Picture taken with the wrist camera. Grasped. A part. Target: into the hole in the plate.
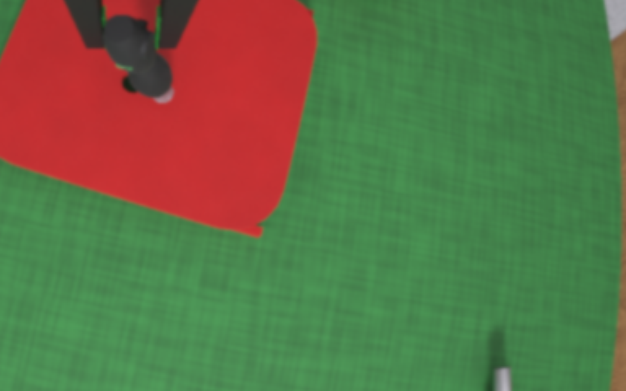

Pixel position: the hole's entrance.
[134, 81]

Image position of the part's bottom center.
[162, 92]

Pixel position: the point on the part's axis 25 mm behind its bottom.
[151, 75]

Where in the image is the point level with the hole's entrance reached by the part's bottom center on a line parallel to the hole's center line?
[162, 94]

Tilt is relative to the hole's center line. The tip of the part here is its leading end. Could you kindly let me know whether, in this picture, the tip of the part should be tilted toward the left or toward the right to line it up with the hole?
The tip should be tilted toward the left.

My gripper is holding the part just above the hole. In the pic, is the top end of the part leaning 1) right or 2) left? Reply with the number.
2

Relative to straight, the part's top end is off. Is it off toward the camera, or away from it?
toward

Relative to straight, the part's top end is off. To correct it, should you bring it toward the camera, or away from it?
away

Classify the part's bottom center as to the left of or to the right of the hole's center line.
right

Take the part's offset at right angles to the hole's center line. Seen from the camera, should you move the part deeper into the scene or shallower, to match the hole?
Deeper

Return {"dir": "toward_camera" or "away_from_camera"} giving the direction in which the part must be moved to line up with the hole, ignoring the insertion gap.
{"dir": "away_from_camera"}

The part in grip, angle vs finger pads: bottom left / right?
right

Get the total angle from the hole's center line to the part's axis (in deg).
14
